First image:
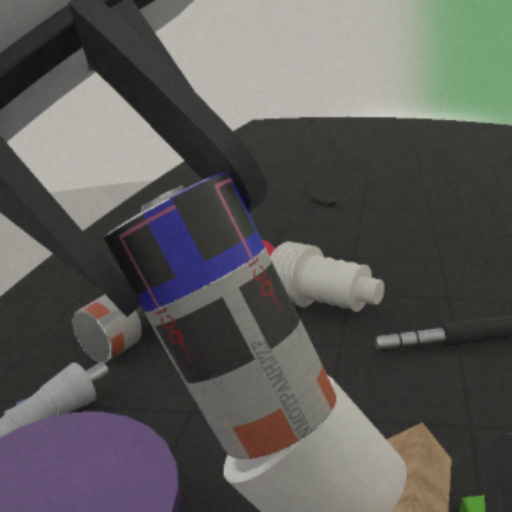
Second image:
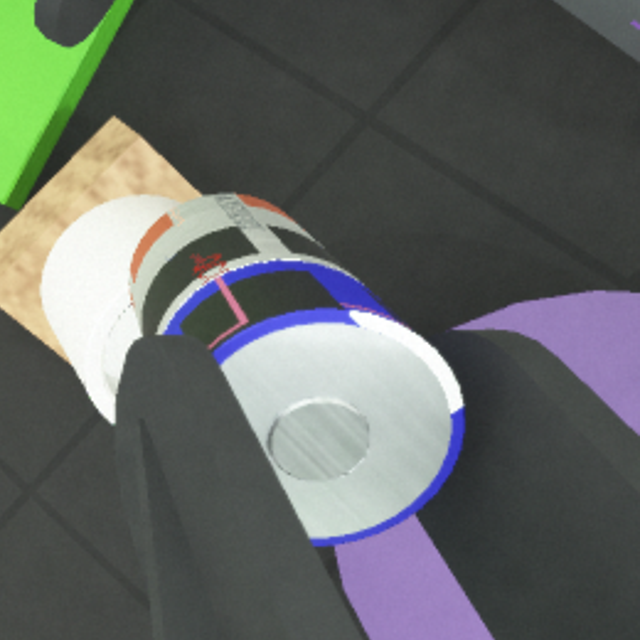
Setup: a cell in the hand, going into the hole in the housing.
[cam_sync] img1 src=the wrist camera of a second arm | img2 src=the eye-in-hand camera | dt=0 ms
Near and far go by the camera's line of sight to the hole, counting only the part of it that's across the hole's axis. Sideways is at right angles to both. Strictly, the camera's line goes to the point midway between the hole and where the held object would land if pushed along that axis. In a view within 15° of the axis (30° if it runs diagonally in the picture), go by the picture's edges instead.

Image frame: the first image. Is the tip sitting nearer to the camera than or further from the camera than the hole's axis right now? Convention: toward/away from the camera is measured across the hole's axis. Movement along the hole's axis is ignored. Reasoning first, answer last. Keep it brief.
The first image: tip at (280, 421), hole at (275, 425)
The second image: tip at (218, 277), hole at (190, 354)
Let g be the gap along the axis, d the offset away from the first image's camera, and s the offset to the right in the first image
s ≈ 1.3 mm
In the first image it looks -0.1 mm out along the axis: 0.95 g + 0.33 d = -0.1
In the second image it looks 10.2 mm across the axis (right is positive): -0.68 d - 0.73 s = 10.2
Solving: g = 5.6 mm, d = -16.4 mm
So: nearer

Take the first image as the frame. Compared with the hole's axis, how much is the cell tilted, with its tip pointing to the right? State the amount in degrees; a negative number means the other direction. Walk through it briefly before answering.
Tip at (280, 421)
50 mm back along its center line: (164, 202)
If it were straight, that would be at (110, 243)
The difference has a component of 66.0 px to the right
At about 5.31 px/mm, that's 66.0 / 5.31 = 12.4 mm
Its tail end leans asin(12.4 / 50) = 14° that way, so its tip points to the left
So: -14

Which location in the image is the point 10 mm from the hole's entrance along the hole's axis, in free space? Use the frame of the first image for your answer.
(247, 396)

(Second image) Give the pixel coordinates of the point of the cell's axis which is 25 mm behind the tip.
(256, 339)

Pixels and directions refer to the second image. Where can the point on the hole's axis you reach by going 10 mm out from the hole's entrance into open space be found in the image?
(216, 386)

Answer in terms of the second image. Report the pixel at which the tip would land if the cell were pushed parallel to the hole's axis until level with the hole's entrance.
(202, 262)

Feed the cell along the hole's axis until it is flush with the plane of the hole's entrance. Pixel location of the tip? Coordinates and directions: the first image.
(297, 439)
